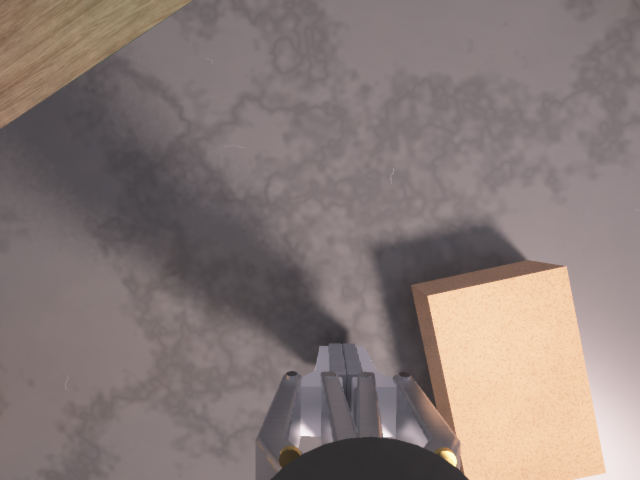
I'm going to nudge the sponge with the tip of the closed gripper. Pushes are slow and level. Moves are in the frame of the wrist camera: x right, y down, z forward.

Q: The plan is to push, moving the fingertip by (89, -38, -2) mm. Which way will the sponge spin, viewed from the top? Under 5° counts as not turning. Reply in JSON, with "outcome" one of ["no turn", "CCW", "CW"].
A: {"outcome": "CW"}

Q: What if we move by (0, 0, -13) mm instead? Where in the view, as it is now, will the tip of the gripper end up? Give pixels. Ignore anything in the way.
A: (343, 374)
